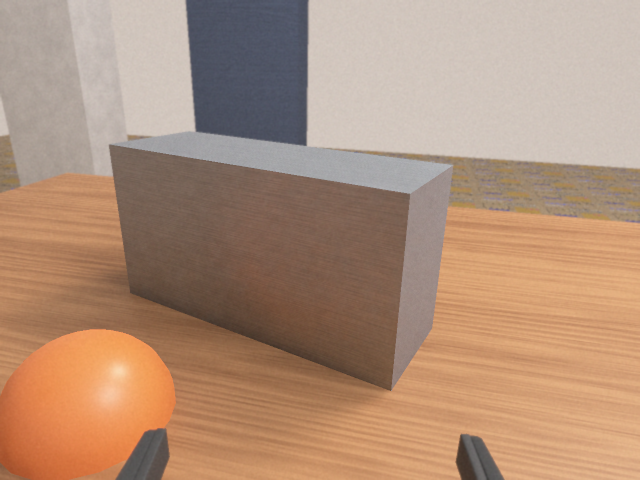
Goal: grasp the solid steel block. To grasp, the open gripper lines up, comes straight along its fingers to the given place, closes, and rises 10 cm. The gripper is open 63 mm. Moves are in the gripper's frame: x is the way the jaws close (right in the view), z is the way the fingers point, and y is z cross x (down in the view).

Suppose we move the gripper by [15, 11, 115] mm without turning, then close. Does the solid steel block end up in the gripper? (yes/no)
no

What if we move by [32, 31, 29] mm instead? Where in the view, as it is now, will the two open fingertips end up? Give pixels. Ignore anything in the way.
[316, 447] and [524, 451]

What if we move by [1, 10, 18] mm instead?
[199, 417] and [439, 421]

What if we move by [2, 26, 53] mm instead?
[229, 380] and [411, 384]

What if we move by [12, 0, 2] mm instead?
[227, 434] and [509, 440]

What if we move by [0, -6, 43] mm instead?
[210, 316] and [420, 320]

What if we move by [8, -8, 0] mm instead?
[205, 415] and [501, 420]
